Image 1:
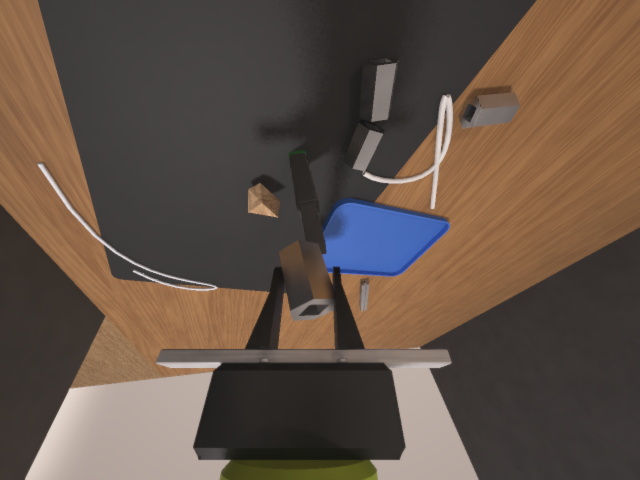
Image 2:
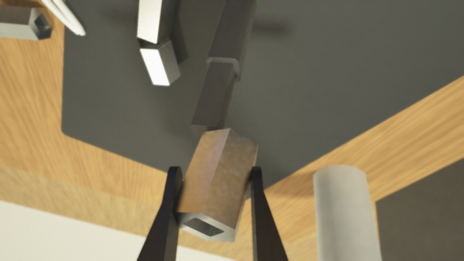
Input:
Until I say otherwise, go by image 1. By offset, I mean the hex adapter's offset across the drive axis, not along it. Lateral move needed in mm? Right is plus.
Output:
12.0 mm
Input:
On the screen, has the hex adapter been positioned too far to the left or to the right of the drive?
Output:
It has been positioned too far to the left.
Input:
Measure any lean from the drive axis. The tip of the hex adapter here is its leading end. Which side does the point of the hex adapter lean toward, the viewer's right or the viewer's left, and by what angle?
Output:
The viewer's left, 5°
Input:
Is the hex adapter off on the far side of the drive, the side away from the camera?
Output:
No
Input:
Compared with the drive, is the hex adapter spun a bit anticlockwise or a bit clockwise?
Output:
clockwise
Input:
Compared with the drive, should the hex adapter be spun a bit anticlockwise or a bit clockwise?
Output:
anticlockwise
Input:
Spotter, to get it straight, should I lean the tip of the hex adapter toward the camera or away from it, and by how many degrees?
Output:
Away from the camera, 2°
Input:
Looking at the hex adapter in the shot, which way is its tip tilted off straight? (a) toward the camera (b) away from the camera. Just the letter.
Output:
a
